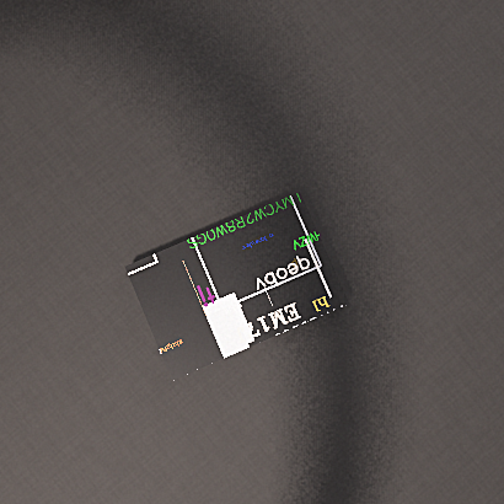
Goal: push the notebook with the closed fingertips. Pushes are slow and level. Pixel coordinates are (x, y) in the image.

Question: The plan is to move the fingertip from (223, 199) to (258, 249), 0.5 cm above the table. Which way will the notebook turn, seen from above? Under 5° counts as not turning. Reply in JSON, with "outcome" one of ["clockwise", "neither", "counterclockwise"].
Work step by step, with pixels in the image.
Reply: In the image, it goes mostly down.
The center of mass is at (237, 285).
The push's line passes right of the center of mass.
Pushing down, right of the center of mass, turns it clockwise.
Answer: {"outcome": "clockwise"}
